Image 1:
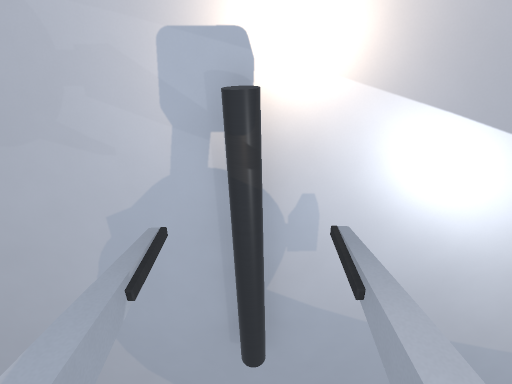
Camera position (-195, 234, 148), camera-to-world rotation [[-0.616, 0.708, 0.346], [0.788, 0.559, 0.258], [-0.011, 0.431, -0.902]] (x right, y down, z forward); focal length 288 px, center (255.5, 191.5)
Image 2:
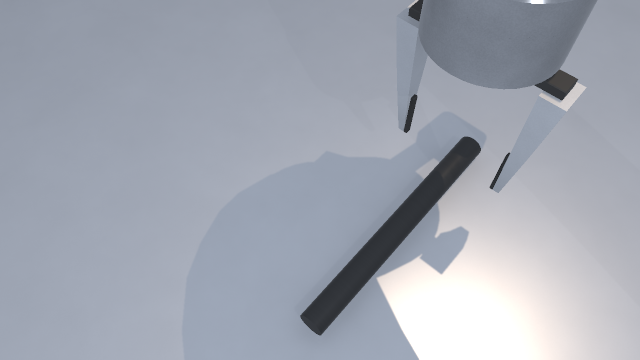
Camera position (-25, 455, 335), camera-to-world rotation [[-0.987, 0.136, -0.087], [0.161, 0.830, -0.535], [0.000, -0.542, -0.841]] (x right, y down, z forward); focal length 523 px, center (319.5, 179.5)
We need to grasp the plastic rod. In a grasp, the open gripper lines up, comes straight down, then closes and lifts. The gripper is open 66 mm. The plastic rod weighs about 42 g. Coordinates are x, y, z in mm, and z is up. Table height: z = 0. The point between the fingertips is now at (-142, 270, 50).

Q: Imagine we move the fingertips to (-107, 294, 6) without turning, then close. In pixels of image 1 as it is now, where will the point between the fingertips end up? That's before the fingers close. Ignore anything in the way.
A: (246, 249)

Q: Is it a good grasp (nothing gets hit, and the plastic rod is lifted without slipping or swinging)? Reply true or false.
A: true

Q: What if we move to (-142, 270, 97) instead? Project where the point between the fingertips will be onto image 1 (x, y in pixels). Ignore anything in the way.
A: (242, 332)

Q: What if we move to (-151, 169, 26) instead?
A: (52, 38)
